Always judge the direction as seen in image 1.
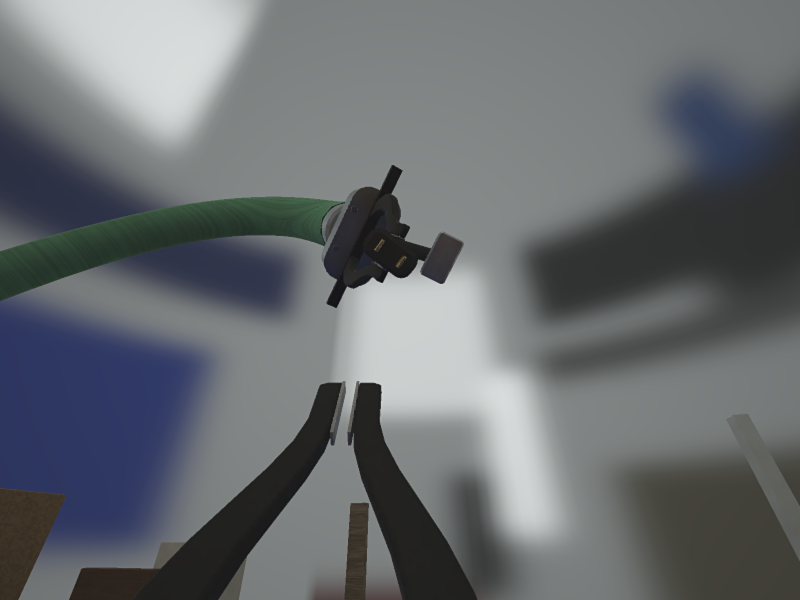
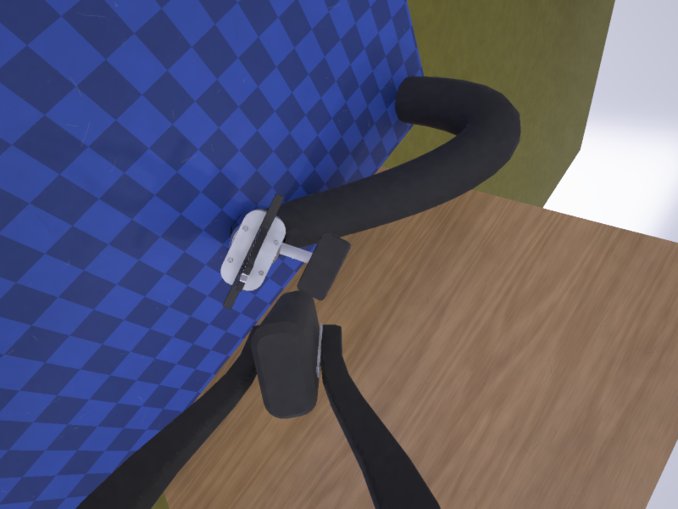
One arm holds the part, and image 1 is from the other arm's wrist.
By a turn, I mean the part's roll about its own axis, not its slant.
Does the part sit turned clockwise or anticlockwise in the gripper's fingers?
clockwise
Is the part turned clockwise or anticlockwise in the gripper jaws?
clockwise
